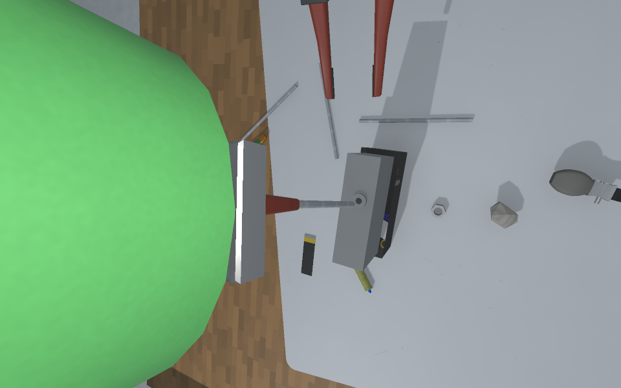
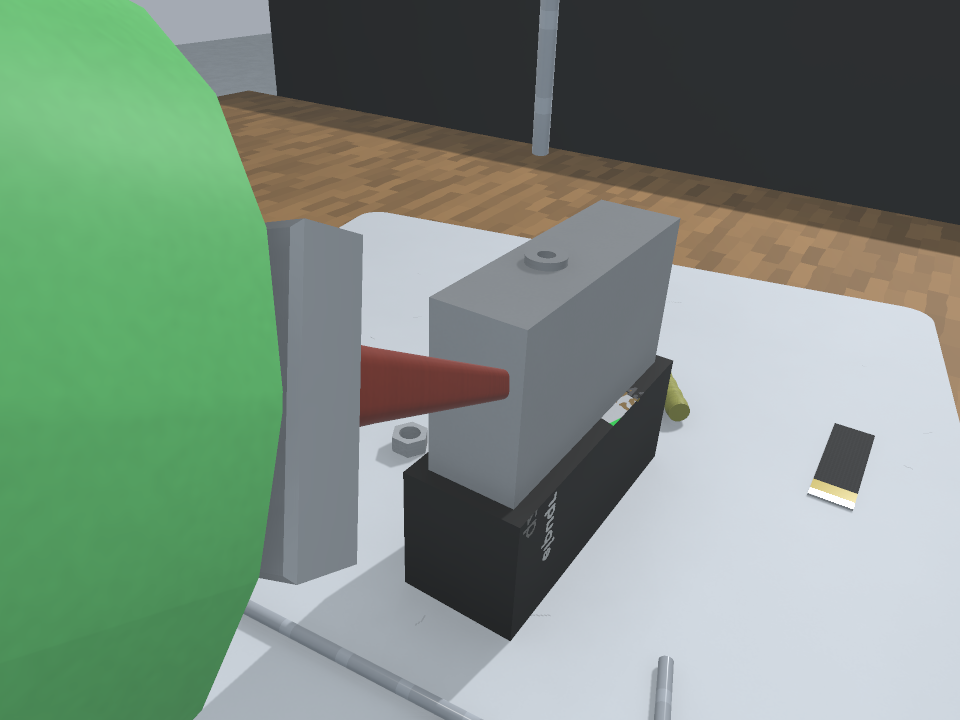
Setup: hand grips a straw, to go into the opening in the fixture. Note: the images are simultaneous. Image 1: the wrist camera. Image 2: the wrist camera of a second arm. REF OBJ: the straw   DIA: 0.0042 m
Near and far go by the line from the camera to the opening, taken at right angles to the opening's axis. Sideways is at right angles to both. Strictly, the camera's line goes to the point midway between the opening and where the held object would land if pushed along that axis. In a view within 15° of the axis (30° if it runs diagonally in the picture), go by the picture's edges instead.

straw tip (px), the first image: (352, 204)
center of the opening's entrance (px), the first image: (358, 201)
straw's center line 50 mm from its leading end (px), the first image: (322, 204)
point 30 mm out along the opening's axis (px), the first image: (346, 206)
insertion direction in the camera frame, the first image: [0.43, -0.13, 0.89]
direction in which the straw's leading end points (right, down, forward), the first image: [0.47, 0.03, 0.88]
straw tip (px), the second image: (540, 152)
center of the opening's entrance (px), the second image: (546, 254)
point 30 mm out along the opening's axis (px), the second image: (556, 144)
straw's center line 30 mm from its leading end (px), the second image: (548, 28)
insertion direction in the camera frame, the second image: [-0.04, 0.86, 0.50]
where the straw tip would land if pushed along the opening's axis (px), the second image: (532, 254)
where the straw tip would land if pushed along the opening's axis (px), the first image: (362, 199)
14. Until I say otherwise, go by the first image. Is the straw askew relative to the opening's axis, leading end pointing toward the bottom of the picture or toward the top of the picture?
down
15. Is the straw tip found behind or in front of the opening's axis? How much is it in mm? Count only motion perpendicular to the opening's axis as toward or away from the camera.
in front, 4.0 mm
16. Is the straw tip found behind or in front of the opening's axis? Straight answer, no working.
in front
